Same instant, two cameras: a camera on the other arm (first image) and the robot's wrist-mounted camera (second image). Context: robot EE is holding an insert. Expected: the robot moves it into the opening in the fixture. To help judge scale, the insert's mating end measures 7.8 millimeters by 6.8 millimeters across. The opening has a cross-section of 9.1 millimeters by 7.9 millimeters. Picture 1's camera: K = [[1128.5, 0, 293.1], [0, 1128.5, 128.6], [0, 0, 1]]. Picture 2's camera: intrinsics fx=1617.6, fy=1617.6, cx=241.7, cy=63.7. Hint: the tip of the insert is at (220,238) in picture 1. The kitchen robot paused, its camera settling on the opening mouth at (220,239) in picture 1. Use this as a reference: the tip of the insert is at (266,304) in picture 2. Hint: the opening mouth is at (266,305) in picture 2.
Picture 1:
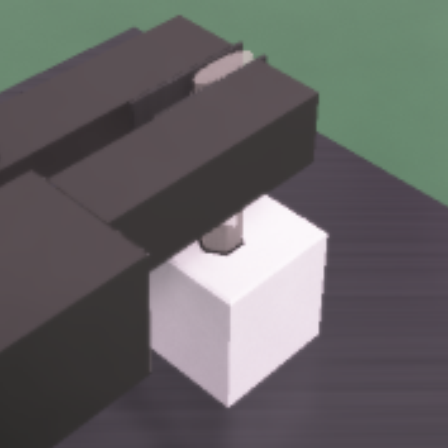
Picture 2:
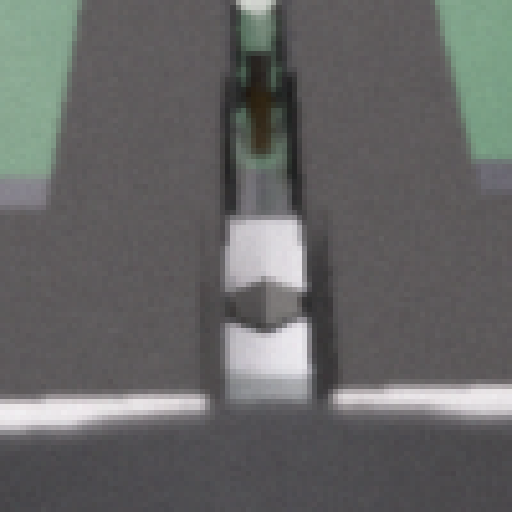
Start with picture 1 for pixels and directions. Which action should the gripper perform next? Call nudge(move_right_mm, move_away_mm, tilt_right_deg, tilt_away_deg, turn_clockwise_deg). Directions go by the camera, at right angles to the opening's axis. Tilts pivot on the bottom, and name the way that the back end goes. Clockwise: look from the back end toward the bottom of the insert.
nudge(0.0, 0.0, 0, 0, 0)

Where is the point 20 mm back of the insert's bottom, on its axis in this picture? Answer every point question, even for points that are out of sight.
(222,149)

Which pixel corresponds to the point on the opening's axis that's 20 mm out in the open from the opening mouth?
(221,149)

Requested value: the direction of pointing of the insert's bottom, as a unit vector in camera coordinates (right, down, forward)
[-0.05, 0.79, 0.61]

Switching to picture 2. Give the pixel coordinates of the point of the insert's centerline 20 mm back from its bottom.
(260,136)

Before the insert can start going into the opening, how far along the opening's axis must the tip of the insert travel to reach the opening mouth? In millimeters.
0 mm

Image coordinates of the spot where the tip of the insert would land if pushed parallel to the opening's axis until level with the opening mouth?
(266,305)

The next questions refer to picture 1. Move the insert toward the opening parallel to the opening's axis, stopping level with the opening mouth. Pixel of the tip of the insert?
(220,239)
